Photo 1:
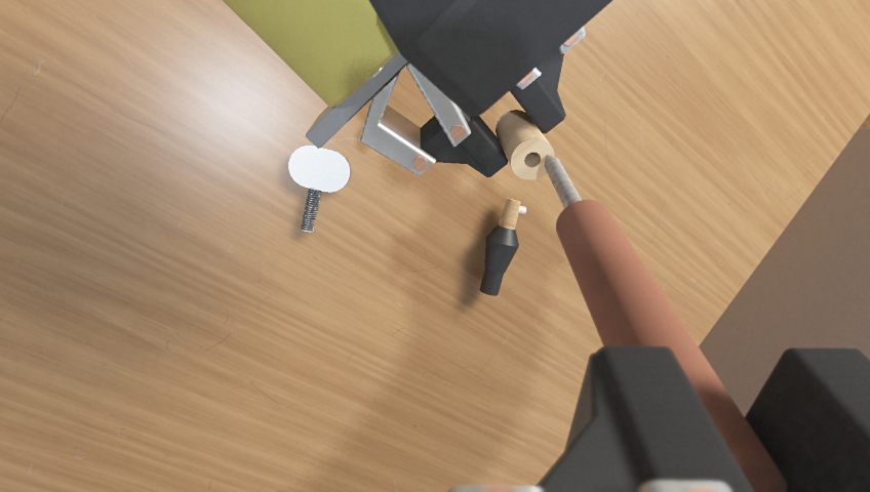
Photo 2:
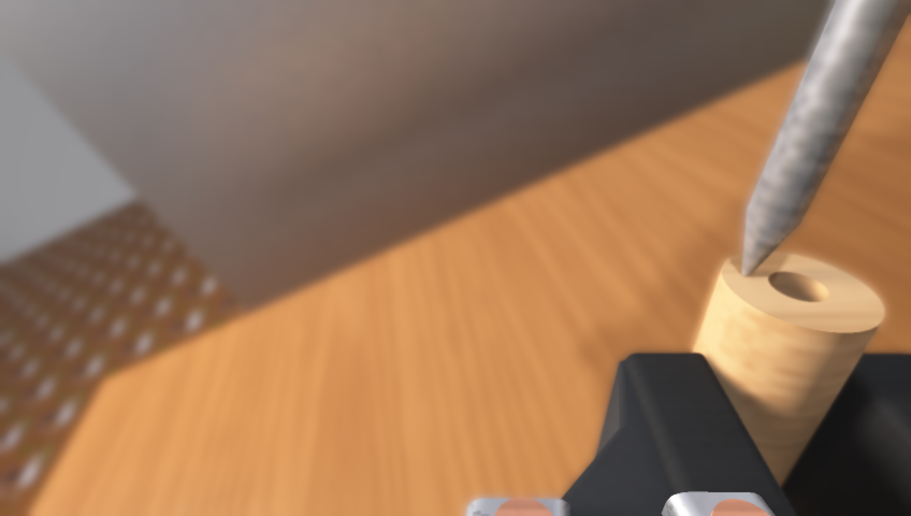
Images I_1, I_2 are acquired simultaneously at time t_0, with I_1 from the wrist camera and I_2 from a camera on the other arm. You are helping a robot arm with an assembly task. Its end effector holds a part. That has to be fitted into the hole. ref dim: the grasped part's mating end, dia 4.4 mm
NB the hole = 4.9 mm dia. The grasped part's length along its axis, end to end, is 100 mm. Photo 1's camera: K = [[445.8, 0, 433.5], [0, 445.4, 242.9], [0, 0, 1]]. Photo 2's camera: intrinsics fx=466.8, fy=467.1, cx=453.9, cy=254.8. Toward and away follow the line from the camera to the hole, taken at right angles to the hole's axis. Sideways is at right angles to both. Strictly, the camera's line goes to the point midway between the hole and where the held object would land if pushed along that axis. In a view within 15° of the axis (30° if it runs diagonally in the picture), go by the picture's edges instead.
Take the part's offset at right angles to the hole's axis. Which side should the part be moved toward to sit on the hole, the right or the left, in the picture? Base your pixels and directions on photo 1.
left

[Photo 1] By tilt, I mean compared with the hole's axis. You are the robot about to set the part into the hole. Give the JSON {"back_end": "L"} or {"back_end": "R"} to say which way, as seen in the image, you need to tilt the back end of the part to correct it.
{"back_end": "R"}

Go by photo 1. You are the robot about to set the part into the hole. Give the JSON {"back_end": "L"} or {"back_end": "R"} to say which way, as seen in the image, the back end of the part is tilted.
{"back_end": "L"}

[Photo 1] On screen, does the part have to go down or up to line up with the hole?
Down

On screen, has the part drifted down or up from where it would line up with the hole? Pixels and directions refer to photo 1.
Up
